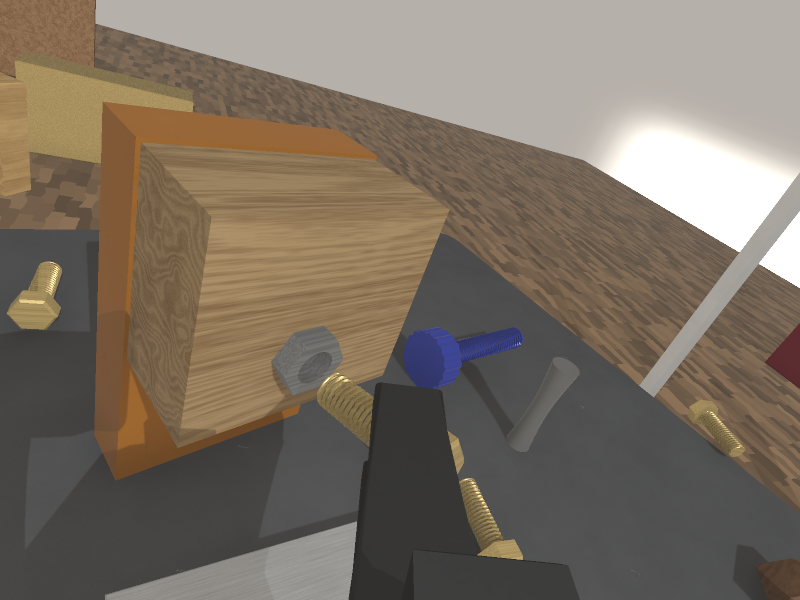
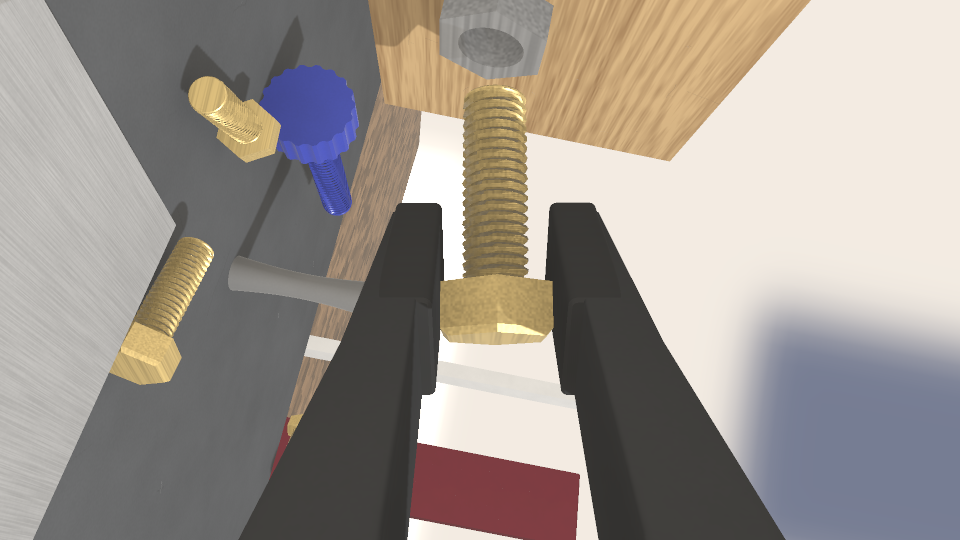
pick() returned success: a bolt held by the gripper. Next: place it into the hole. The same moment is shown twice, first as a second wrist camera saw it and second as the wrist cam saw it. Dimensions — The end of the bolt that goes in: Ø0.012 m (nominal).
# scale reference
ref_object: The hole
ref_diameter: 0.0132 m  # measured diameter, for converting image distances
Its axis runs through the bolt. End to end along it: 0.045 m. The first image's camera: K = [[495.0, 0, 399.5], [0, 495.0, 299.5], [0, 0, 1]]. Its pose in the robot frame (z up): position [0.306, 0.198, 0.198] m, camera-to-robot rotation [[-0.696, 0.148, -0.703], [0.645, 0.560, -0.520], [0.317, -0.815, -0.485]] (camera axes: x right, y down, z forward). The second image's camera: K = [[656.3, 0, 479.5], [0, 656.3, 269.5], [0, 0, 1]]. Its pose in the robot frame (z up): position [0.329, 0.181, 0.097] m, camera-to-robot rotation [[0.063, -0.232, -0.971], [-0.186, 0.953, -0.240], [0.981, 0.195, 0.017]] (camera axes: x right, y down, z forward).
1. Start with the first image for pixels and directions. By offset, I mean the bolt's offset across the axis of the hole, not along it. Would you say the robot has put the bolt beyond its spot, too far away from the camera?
No
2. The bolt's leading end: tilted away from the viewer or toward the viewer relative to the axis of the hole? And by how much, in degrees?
7.8 deg away
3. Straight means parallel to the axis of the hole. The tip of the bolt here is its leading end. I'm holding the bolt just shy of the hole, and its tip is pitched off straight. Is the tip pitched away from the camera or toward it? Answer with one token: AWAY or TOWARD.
AWAY
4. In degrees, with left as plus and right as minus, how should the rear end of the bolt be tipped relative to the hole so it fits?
+7.5°
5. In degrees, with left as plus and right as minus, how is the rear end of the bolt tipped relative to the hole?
-7.5°
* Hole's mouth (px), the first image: [315, 367]
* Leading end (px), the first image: [331, 388]
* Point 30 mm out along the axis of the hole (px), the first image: [371, 432]
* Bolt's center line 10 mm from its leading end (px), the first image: [352, 405]
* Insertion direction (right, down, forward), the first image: [-0.64, -0.56, 0.52]
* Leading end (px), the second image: [494, 99]
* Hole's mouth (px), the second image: [490, 48]
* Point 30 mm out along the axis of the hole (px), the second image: [461, 189]
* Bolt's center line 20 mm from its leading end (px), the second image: [495, 200]
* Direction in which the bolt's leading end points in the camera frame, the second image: [0.00, -0.97, 0.22]
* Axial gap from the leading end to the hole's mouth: 12 mm
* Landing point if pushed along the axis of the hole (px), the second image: [506, 42]
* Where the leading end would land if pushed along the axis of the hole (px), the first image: [309, 363]
